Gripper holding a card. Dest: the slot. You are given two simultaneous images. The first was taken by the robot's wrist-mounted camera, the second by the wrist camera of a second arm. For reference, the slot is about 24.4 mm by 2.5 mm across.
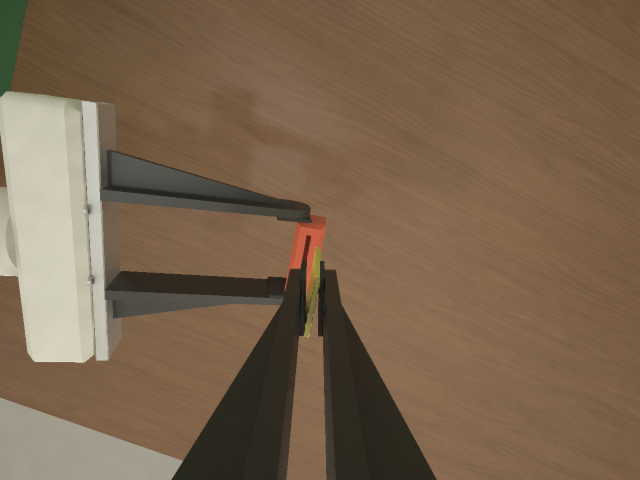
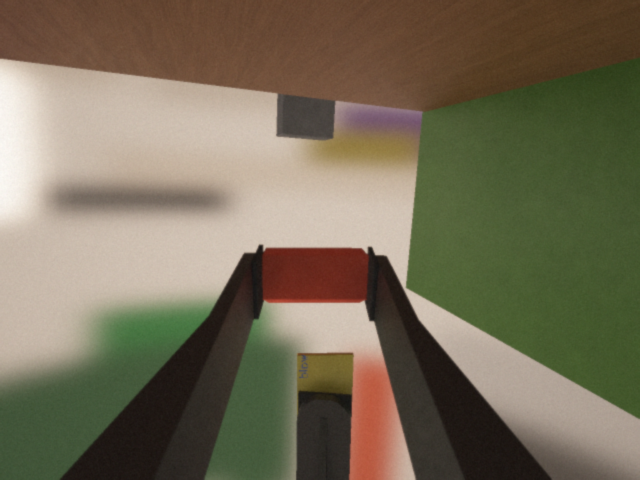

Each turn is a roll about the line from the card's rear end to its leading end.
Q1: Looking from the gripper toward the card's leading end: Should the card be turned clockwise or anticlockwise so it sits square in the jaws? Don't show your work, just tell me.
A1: Anticlockwise
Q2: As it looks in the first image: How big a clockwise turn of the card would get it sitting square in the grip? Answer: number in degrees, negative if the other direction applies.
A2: -9
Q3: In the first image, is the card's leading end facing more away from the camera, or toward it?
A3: Away
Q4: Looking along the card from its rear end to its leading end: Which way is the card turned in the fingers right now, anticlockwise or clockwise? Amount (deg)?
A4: 9° clockwise
